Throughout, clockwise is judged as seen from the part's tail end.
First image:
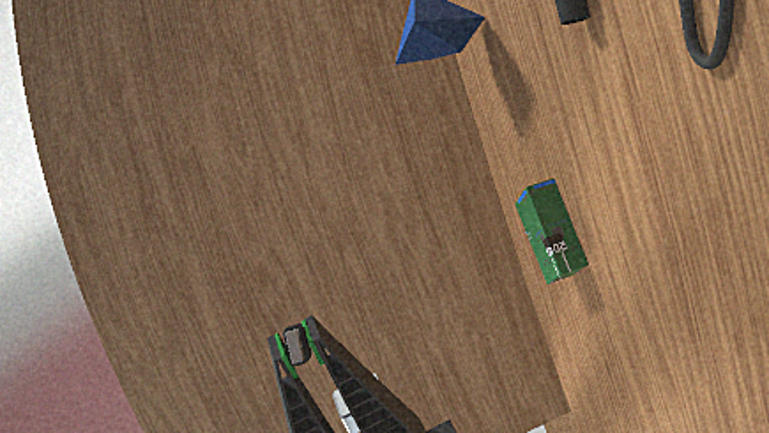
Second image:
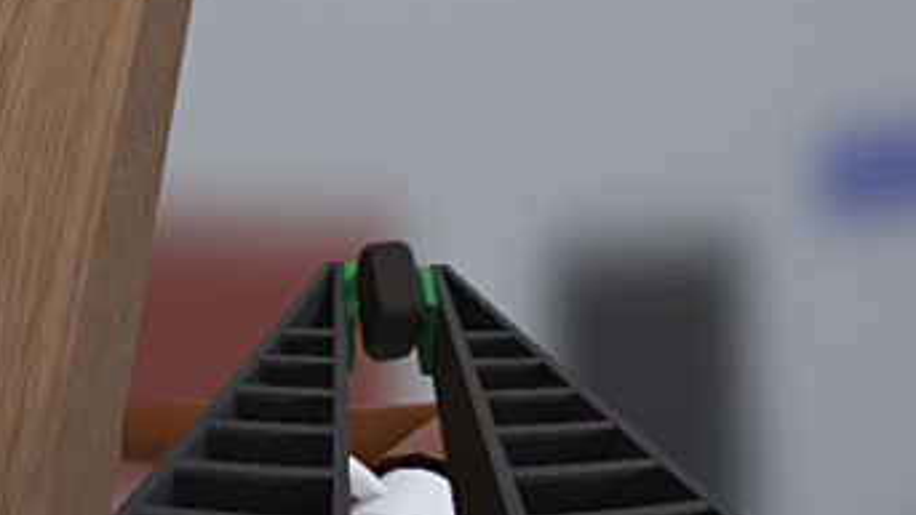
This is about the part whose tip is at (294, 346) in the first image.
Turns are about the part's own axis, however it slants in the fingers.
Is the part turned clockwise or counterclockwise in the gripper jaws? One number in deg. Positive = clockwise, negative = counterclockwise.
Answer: -10
